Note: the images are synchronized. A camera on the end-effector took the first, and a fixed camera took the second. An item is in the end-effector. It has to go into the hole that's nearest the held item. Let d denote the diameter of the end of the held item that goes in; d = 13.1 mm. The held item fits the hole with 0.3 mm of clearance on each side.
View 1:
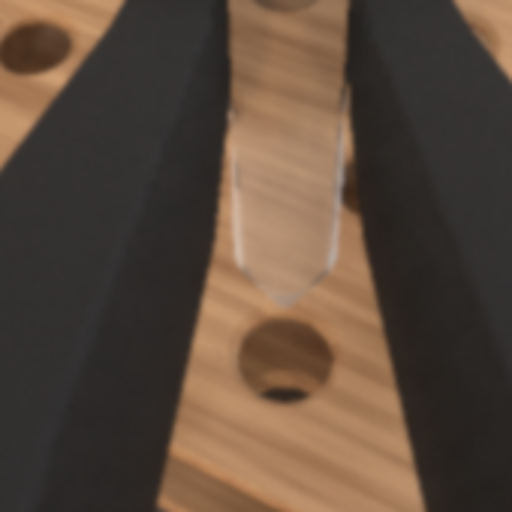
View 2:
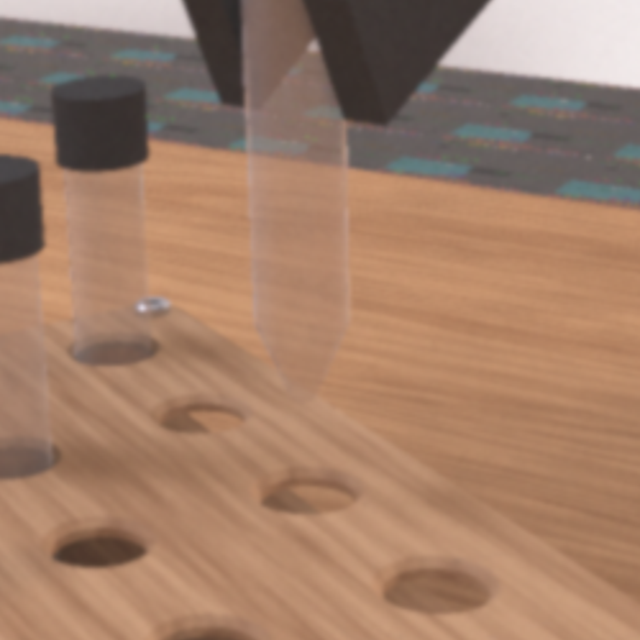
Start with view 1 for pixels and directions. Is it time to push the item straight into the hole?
Yes. It's lined up and straight, so guide it straight in.
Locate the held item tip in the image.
(285, 296)
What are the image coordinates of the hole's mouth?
(285, 352)
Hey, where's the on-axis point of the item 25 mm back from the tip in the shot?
(286, 185)
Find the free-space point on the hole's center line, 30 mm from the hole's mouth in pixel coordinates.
(285, 232)
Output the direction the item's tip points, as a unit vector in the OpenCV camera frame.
[0.01, 0.73, 0.69]
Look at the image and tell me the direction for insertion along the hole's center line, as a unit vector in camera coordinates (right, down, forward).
[0.02, 0.73, 0.69]
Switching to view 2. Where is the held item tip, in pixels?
(304, 398)
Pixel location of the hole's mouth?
(307, 490)
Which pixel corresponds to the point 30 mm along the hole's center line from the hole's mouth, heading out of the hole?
(302, 295)
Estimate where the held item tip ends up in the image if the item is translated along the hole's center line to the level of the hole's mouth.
(306, 490)
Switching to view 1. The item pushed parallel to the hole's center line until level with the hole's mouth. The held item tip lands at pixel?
(285, 351)
